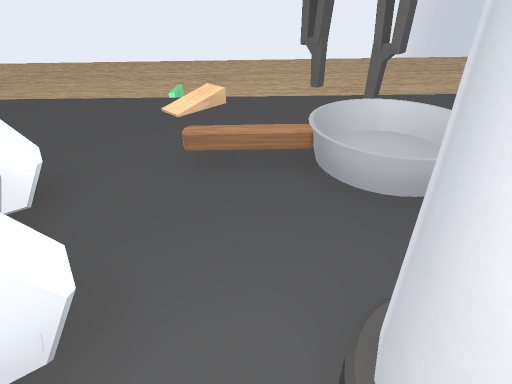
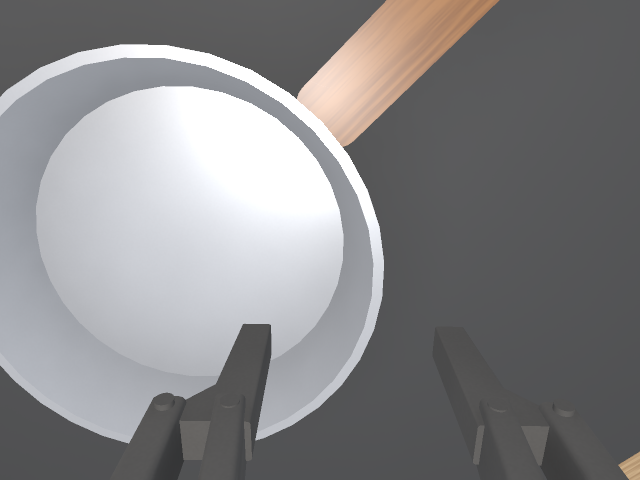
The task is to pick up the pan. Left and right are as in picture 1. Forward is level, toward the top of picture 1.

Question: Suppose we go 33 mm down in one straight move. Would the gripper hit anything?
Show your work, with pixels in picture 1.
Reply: Path of the gripper's tip: (342, 91) to (338, 123)
Height above the table: 47 mm to 14 mm
Nothing is in the way.
Answer: No
